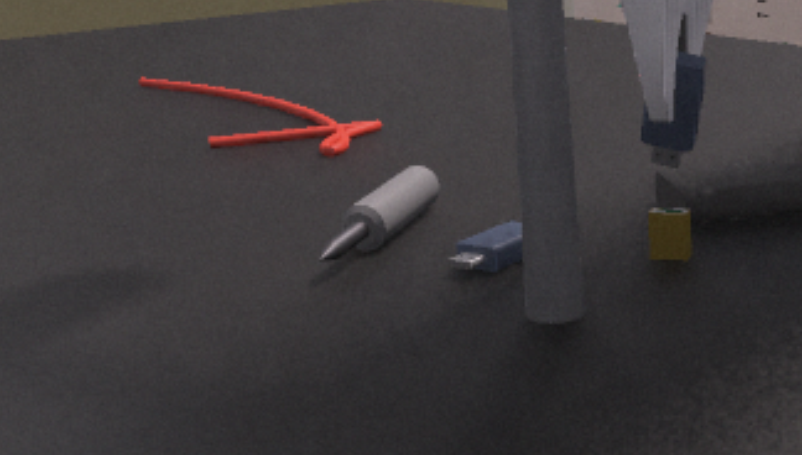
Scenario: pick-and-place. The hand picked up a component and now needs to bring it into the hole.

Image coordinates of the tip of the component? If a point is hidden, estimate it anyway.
[665, 163]
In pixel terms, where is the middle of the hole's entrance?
[669, 210]
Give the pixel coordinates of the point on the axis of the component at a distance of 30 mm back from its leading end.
[678, 64]
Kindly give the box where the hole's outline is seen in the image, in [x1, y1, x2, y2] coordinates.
[654, 209, 684, 212]
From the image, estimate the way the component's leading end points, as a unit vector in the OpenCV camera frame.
[-0.07, 0.71, 0.70]
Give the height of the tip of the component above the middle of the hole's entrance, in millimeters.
13.3 mm
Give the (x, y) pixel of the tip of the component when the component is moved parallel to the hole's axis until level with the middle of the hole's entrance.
[666, 210]
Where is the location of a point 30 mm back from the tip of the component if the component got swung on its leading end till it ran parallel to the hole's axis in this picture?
[662, 51]
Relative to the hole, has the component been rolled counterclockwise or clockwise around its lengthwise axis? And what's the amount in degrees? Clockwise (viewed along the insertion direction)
Can't tell exactly from this view: somewhere between 26.0 degrees clockwise and 12.0 degrees counterclockwise. I'd look again from closer, or from another side.
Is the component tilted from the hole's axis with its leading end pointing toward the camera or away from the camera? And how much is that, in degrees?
Away, 19.7 degrees
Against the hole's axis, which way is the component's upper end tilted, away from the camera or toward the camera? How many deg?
Toward, 19.7 degrees
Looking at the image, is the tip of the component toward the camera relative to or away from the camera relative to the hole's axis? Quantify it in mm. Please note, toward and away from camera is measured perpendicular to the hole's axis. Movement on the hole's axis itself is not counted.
Can't tell exactly from this view: somewhere between 2.0 mm toward and 10.0 mm away. A closer look or another angle would help.
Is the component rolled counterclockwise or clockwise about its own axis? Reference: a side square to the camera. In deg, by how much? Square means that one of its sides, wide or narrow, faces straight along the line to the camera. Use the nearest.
Can't tell exactly from this view: somewhere between 22.0 degrees clockwise and 17.0 degrees counterclockwise. I'd look again from closer, or from another side.
